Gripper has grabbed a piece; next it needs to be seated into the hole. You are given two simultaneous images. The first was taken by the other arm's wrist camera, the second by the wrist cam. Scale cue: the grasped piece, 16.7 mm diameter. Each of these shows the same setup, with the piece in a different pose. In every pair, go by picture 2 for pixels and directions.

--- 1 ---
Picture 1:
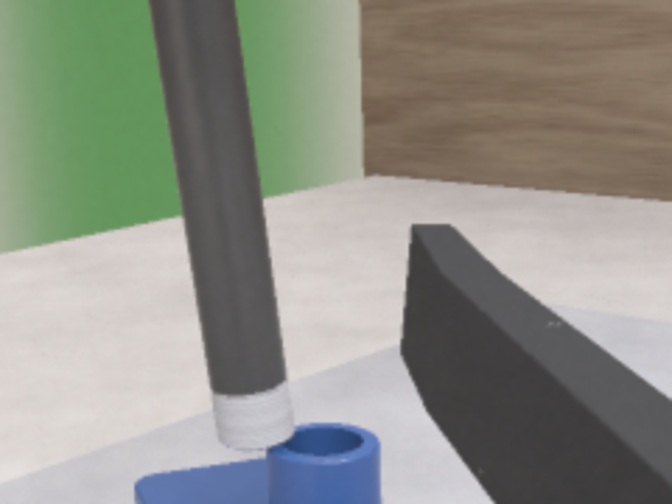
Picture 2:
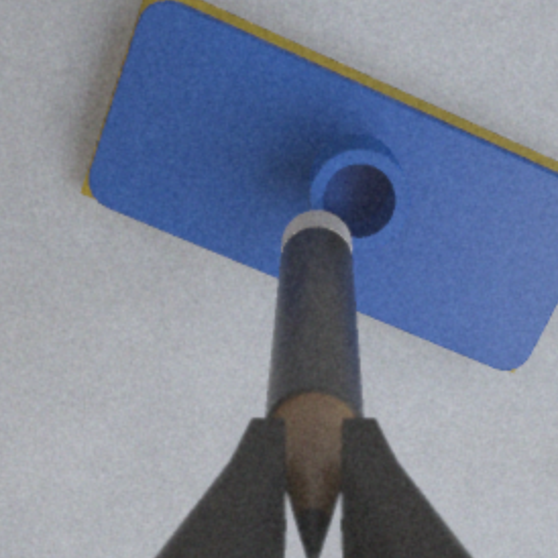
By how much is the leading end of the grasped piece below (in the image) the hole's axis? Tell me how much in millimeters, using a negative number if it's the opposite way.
9.8

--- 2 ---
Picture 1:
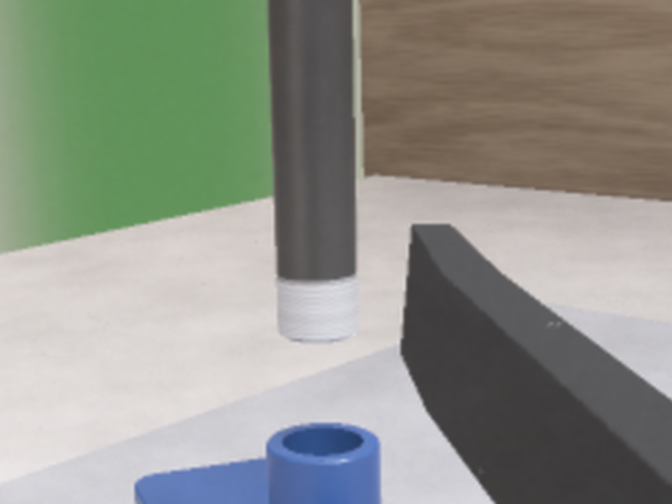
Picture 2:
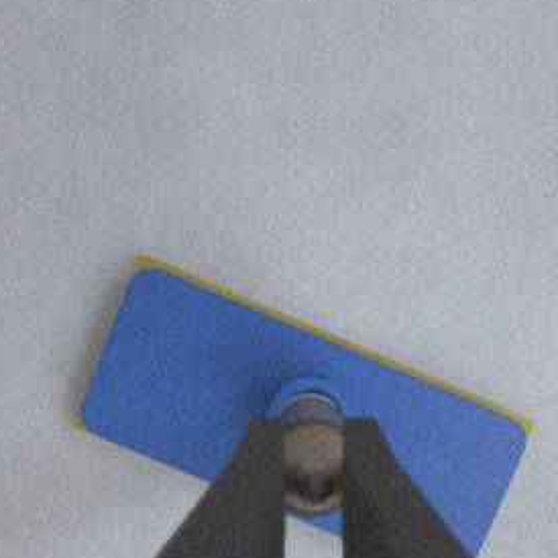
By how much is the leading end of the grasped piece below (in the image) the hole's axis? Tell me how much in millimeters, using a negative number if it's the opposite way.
-0.1

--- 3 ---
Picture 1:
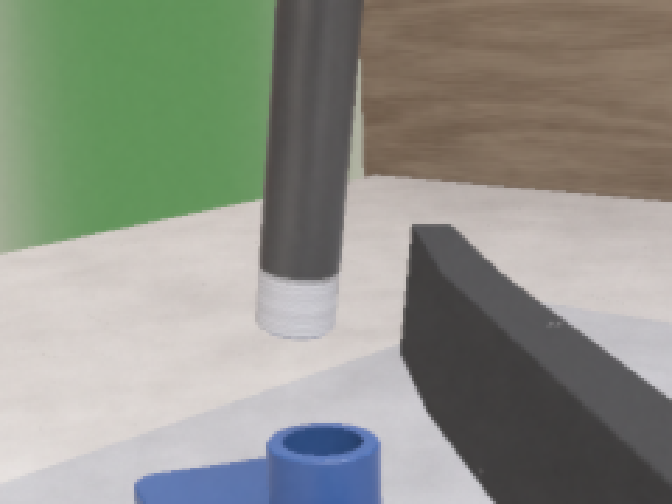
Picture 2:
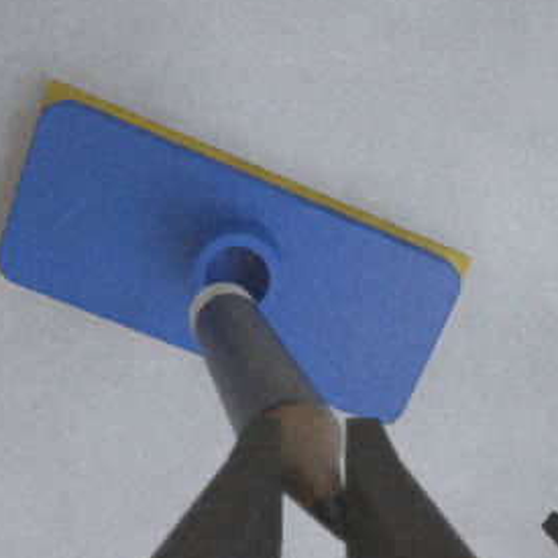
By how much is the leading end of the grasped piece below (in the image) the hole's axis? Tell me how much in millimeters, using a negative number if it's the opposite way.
3.7
